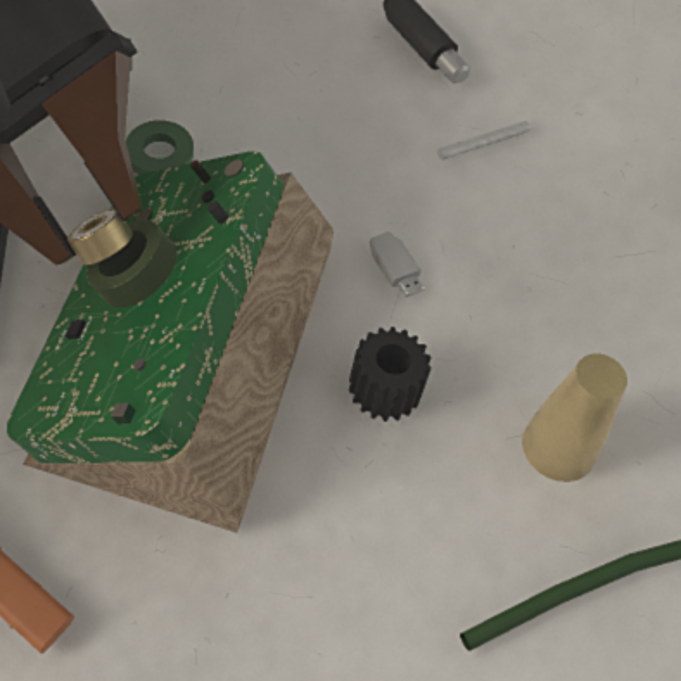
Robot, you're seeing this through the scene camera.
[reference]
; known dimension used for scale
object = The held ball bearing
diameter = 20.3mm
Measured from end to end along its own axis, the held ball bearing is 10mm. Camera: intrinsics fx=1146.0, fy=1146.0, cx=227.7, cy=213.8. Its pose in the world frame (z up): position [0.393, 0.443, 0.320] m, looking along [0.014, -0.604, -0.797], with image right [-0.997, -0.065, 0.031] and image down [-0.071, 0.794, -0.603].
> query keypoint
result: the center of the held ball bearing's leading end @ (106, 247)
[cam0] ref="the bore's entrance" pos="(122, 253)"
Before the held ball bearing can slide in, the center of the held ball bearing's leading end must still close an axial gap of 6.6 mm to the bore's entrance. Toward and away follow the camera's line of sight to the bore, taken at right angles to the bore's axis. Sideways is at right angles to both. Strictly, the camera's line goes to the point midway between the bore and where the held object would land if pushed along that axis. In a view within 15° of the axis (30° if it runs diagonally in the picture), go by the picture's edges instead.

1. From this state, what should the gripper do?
Swing the held ball bearing's back end 11 degrees to the left and 14 degrees nearer to the camera, pivoting on its leading end. Shift the held ball bearing 2.5 mm to the right and 1.1 mm further from the camera. Then slide it straight in.

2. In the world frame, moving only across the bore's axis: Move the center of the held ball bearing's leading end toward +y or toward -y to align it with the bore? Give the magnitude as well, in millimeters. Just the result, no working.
-y, 2.5 mm

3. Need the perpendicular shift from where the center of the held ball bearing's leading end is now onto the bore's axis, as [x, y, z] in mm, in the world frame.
[-1.2, -2.5, 0.4]

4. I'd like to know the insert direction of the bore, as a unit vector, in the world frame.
[-0.56, 0.14, -0.82]
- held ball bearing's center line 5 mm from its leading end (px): (99, 235)
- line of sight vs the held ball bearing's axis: 73 degrees
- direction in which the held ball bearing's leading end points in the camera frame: [0.47, 0.82, 0.32]
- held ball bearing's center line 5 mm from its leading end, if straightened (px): (98, 238)
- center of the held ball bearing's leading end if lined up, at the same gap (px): (111, 241)
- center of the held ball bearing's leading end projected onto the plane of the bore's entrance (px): (118, 259)
